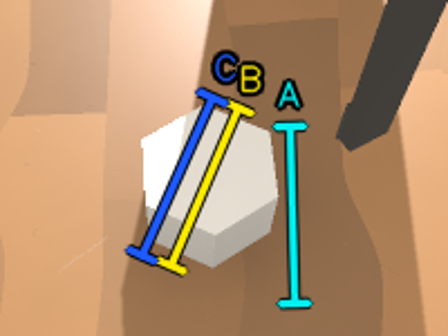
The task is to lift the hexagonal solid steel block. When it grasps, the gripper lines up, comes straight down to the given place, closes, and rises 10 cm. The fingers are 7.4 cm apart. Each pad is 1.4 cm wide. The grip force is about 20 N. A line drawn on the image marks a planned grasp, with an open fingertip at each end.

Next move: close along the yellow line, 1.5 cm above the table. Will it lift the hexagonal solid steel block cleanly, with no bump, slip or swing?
Yes
